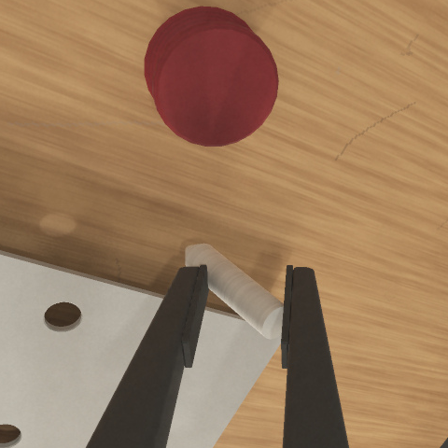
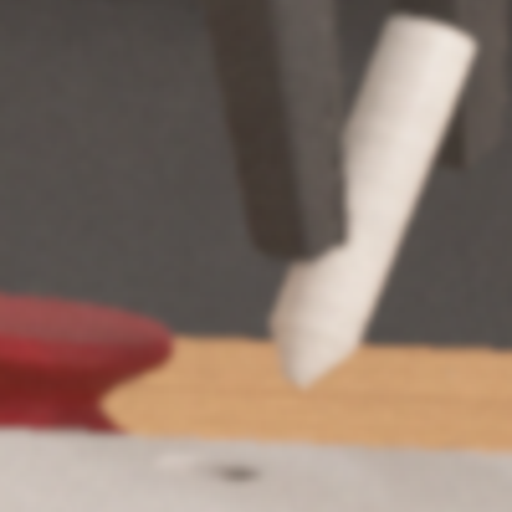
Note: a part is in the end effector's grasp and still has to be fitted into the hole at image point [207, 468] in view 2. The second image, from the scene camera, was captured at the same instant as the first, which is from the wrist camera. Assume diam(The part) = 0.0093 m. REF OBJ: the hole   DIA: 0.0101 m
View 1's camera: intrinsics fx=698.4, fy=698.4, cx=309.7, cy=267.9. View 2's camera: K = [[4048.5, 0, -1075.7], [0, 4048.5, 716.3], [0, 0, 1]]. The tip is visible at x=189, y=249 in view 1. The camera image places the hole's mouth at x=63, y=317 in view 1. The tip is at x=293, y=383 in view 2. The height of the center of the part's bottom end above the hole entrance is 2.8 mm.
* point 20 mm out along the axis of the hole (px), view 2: x=237, y=274
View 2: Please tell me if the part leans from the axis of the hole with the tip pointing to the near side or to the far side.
near side
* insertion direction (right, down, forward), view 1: [-0.33, -0.55, 0.76]
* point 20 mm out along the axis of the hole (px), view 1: x=67, y=363
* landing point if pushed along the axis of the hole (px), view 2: x=290, y=407
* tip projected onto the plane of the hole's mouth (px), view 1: x=187, y=244
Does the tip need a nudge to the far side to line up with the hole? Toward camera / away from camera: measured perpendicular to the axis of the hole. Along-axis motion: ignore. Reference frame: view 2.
no
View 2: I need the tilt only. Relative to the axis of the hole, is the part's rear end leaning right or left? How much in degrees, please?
12 degrees right
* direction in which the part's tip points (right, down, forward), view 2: [-0.35, 0.93, 0.07]
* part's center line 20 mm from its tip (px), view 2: x=361, y=212
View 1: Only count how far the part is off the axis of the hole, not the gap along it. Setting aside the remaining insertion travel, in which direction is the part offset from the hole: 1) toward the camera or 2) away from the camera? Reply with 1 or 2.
1
